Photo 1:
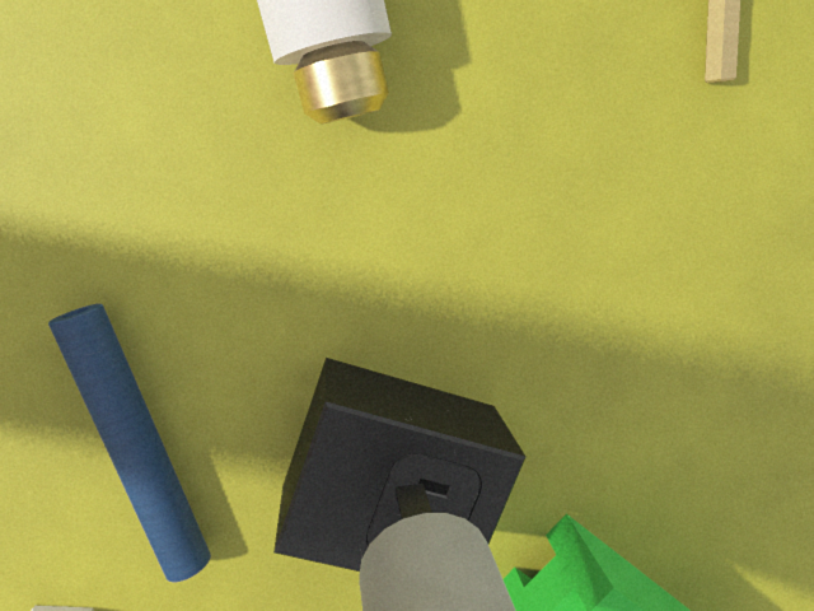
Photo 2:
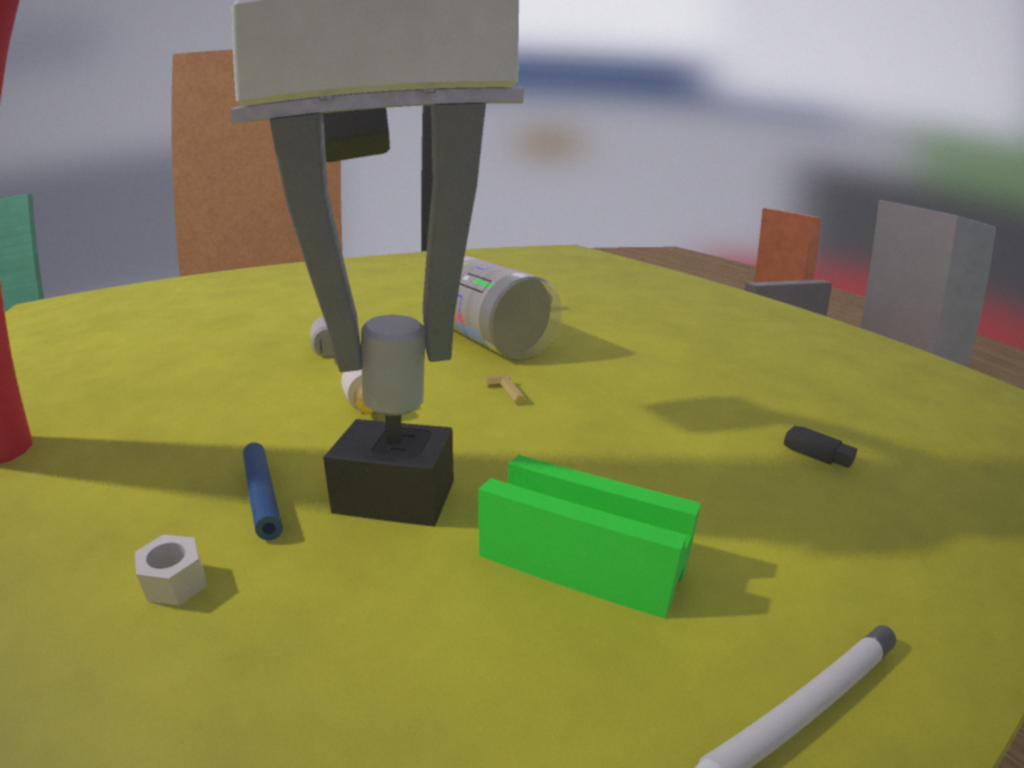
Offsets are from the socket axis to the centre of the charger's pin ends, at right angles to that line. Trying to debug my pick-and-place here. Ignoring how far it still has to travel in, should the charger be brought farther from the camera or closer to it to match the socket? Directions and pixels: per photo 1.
Farther
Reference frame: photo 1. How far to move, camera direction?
2.8 mm away from the camera.
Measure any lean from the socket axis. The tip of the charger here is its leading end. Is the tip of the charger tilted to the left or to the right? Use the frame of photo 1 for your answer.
The tip is tilted to the left.
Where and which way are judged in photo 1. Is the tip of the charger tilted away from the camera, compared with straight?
No
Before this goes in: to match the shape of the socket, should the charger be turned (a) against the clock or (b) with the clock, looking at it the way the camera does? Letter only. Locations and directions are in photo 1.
b
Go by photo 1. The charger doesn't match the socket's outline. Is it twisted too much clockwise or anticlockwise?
anticlockwise
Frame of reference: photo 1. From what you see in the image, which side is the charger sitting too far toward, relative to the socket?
The left
